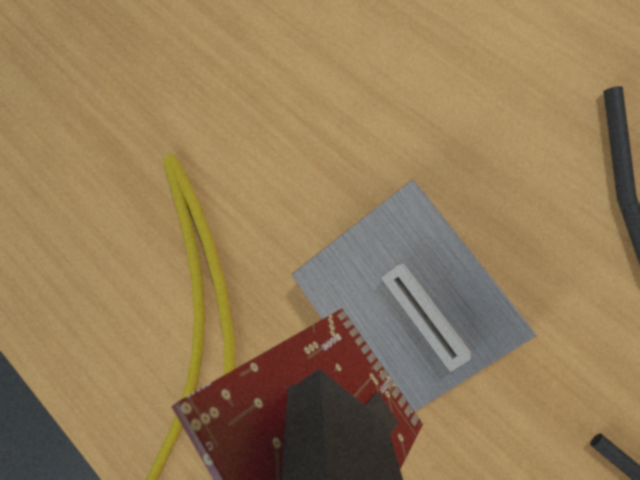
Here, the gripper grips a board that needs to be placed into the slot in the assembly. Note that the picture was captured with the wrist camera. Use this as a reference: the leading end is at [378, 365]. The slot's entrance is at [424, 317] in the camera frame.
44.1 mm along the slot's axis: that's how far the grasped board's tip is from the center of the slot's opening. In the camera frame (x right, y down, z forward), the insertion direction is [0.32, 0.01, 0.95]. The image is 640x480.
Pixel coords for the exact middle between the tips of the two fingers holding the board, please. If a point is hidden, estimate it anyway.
[313, 417]
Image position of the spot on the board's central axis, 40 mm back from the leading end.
[280, 470]
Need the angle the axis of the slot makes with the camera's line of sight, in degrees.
11 deg
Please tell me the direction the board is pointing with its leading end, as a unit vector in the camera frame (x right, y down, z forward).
[0.43, -0.08, 0.90]
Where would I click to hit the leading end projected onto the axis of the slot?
[403, 351]
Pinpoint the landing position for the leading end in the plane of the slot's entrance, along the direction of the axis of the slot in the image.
[407, 327]
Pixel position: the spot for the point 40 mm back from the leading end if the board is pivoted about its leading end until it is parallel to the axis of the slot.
[315, 450]
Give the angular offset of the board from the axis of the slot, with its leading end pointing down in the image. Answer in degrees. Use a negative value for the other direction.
-5
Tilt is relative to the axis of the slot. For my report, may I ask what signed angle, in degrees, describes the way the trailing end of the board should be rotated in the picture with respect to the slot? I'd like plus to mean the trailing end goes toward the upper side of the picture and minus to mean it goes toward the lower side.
+5°
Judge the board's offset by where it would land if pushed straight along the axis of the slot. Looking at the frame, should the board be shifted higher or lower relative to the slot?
Higher
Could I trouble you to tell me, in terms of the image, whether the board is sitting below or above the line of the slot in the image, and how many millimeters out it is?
Below, 3 mm
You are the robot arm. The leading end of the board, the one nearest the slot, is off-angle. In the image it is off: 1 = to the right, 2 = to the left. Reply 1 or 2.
1
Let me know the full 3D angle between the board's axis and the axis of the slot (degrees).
8 deg
